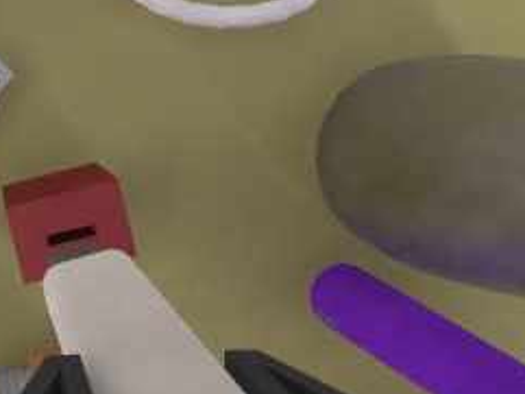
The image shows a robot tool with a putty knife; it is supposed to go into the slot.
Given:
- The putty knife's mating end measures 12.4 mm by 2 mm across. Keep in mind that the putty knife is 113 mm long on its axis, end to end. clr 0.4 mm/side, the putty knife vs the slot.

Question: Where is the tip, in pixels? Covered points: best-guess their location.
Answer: (68, 246)
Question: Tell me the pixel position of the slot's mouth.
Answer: (71, 235)
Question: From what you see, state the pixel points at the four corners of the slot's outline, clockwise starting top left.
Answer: (46, 236), (94, 224), (97, 234), (49, 246)
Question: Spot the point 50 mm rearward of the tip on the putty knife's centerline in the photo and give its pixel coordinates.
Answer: (102, 306)
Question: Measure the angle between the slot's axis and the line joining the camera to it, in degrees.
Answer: 13°
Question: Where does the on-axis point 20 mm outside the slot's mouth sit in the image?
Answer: (81, 253)
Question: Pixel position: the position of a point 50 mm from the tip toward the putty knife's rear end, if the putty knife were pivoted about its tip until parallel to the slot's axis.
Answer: (97, 306)
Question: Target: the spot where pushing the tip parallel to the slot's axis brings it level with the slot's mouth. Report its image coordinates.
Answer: (64, 237)
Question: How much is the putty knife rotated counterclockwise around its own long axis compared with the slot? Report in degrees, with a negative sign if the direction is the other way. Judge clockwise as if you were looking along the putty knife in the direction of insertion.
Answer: 1
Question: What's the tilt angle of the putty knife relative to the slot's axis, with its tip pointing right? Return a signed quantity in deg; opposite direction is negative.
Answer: -1
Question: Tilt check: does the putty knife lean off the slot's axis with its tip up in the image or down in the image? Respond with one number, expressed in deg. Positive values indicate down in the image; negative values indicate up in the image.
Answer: 0
